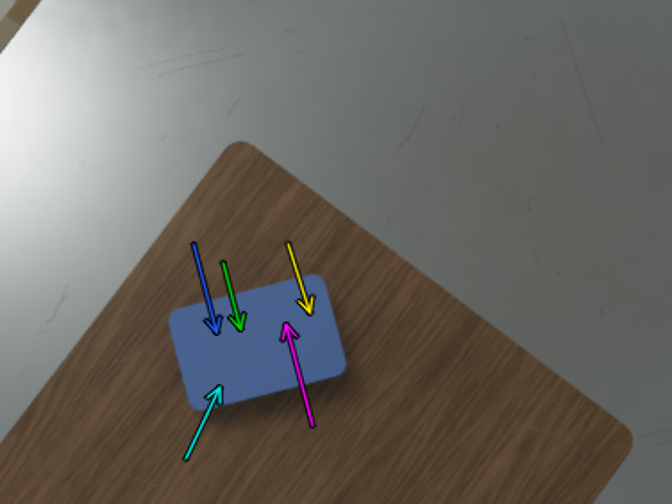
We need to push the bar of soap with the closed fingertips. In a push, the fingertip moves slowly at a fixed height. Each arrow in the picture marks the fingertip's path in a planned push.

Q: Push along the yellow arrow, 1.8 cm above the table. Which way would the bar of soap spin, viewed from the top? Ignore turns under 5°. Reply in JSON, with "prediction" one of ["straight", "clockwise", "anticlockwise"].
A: {"prediction": "clockwise"}
